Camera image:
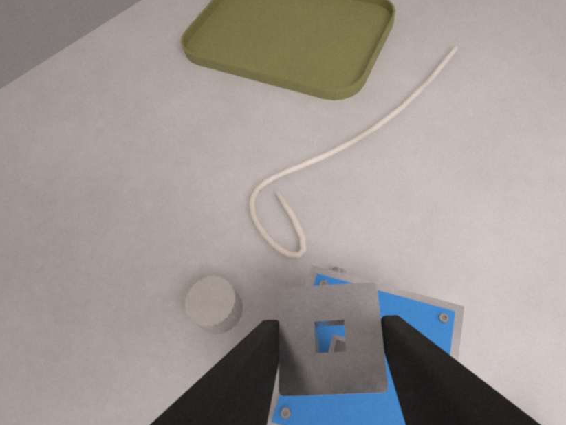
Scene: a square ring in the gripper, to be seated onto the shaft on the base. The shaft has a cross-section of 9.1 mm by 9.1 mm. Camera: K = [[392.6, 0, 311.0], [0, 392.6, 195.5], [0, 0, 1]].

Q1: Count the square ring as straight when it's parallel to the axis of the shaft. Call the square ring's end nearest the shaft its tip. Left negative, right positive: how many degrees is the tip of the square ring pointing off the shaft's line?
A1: 5°
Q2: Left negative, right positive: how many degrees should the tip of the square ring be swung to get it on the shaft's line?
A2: -5°
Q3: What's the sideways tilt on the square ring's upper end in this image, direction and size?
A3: Left, 5°
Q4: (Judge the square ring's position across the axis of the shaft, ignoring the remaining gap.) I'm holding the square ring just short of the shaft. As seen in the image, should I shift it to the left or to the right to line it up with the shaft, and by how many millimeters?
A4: To the right, 3 mm
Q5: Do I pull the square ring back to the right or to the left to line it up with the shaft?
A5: right
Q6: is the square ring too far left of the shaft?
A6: yes
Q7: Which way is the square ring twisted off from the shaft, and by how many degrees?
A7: Counterclockwise, 18°
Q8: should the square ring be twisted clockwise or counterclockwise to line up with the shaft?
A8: clockwise
